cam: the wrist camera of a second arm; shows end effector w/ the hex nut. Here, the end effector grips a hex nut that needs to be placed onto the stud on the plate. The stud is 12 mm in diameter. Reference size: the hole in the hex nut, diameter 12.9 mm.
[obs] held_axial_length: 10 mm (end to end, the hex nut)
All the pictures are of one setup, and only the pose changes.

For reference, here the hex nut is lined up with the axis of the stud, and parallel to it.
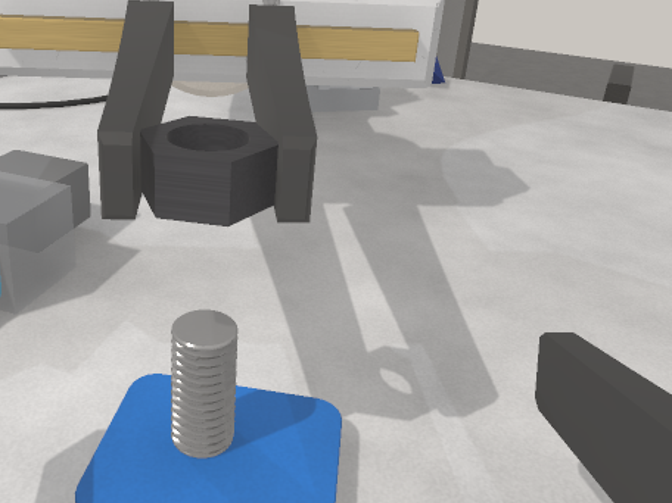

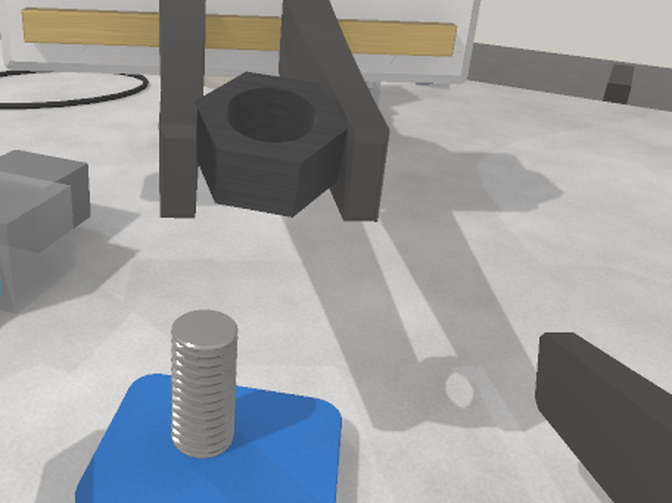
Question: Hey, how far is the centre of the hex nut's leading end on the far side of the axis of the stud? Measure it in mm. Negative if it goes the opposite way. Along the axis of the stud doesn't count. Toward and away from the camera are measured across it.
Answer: -3.3
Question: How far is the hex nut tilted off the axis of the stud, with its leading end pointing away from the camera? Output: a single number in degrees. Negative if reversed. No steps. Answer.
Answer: 19.4
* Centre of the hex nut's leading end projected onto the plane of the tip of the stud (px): (256, 340)

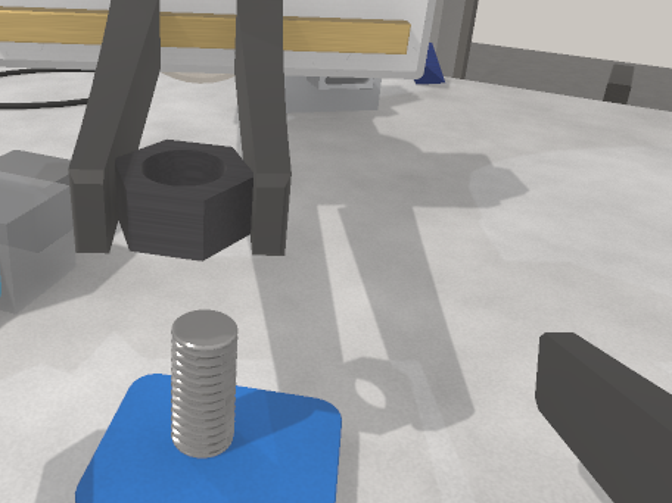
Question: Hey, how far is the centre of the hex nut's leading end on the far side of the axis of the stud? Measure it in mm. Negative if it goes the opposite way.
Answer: -2.0
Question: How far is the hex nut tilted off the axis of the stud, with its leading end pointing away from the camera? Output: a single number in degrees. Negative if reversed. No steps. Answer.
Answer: 3.9
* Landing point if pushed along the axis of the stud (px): (183, 333)

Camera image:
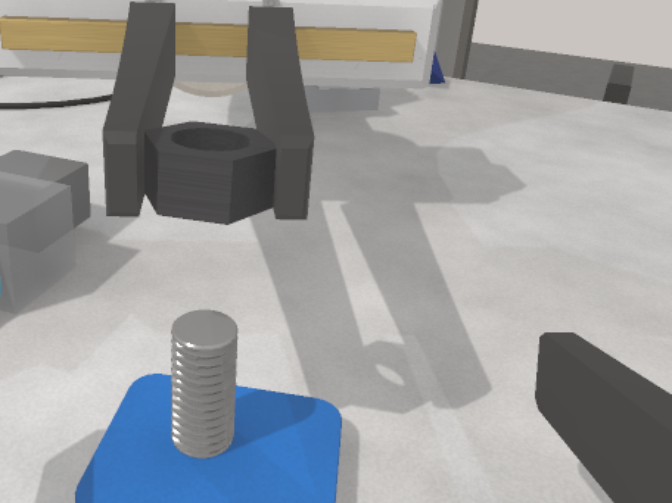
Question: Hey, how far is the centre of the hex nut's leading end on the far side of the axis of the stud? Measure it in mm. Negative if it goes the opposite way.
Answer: 2.4
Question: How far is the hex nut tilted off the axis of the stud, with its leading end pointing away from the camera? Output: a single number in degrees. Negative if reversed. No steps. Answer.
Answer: -3.1
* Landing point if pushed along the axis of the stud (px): (205, 319)

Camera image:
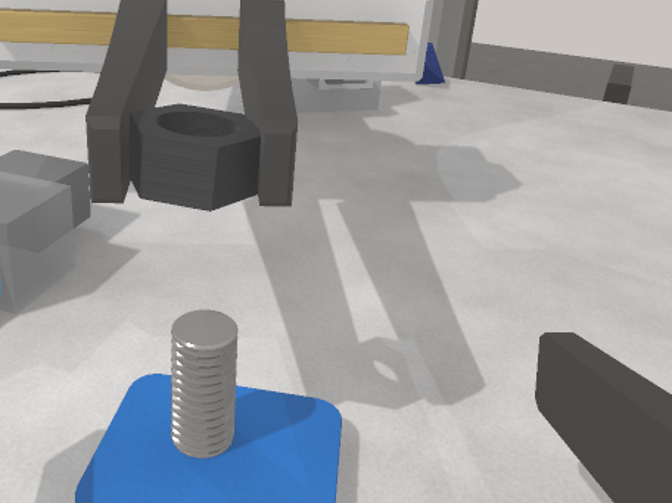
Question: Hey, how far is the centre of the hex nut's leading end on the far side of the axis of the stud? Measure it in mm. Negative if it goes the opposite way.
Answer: 3.0
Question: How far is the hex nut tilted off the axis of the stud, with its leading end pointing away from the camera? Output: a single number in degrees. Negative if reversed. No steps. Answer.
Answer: -0.7
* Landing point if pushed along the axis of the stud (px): (190, 317)

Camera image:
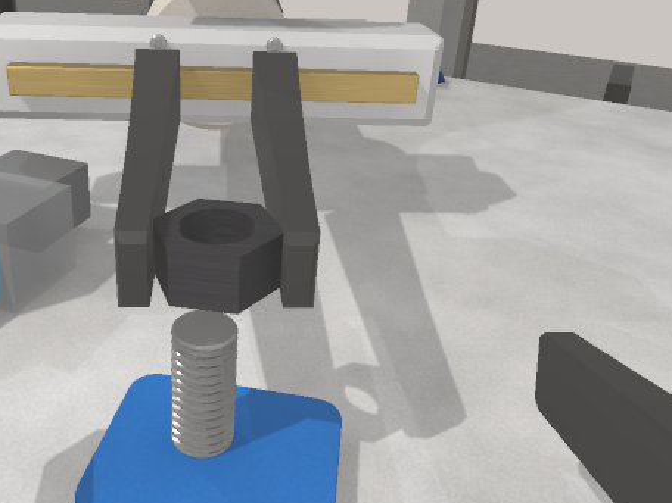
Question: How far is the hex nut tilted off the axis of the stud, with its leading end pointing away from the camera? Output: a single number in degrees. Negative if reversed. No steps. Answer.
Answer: 0.5
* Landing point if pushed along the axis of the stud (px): (215, 327)

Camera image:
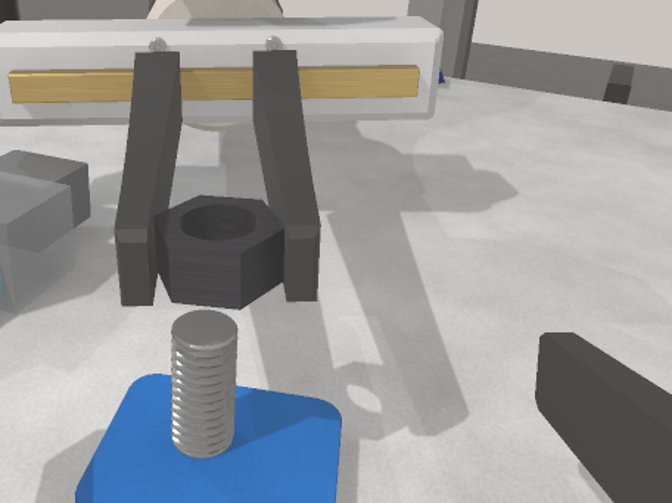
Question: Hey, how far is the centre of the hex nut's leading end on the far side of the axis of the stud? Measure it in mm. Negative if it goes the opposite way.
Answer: 0.2
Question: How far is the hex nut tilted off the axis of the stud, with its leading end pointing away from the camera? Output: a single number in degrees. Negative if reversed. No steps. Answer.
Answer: 0.7
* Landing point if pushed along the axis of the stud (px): (218, 326)

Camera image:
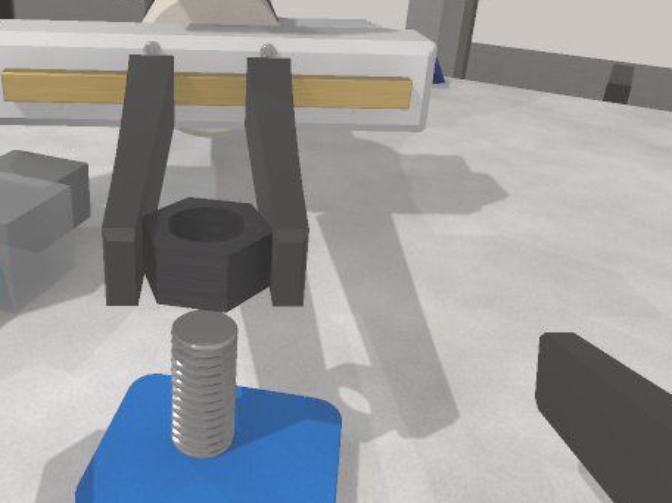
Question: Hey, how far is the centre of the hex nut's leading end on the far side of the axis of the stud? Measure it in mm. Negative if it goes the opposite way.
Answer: -0.3
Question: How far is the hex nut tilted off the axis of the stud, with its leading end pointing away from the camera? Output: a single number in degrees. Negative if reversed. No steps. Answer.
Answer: -0.1
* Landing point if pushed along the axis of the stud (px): (205, 327)
